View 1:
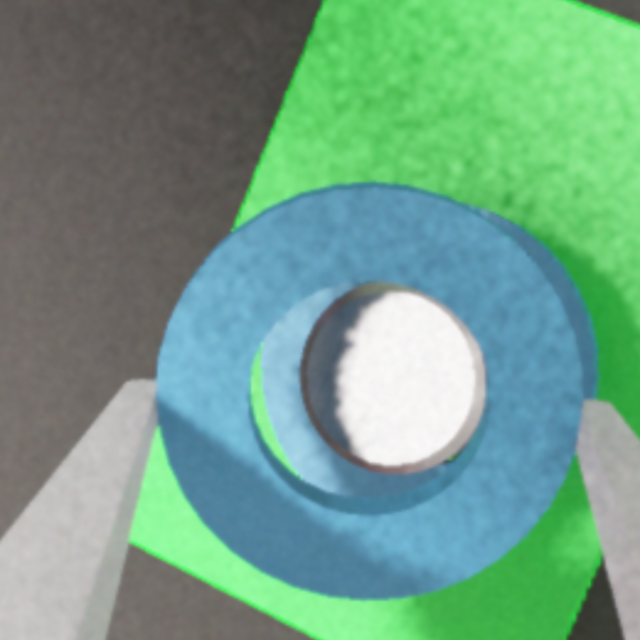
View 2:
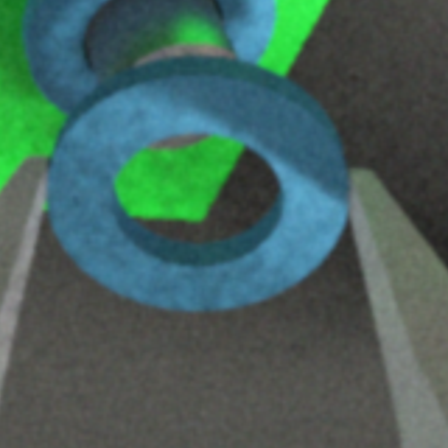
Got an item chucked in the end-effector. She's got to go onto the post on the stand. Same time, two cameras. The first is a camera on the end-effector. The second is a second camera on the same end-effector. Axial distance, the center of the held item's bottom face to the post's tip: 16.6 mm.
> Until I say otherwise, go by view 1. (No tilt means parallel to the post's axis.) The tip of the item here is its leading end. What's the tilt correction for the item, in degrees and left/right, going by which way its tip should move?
16° right
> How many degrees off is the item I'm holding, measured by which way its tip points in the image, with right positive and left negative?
-16°
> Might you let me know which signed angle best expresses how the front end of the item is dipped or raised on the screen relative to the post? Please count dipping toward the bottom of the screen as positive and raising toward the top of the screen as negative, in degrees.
-11°
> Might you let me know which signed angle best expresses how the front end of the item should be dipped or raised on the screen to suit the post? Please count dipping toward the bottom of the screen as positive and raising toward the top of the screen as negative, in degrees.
+11°
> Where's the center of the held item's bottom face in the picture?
(368, 386)
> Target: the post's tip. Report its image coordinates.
(388, 378)
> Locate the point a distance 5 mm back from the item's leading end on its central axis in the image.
(368, 398)
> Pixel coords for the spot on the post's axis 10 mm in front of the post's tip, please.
(367, 383)
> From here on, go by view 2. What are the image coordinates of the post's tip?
(181, 104)
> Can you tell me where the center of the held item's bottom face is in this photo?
(197, 180)
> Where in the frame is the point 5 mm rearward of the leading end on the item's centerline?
(197, 200)
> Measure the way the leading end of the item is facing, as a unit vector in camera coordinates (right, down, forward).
[0.03, -0.54, 0.84]
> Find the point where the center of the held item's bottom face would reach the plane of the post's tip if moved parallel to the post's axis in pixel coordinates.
(170, 107)
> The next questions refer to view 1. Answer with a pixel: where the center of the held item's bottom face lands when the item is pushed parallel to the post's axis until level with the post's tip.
(403, 376)
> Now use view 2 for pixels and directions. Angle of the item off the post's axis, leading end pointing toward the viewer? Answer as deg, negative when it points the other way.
-15
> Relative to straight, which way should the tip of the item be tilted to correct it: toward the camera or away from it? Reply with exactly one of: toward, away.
toward
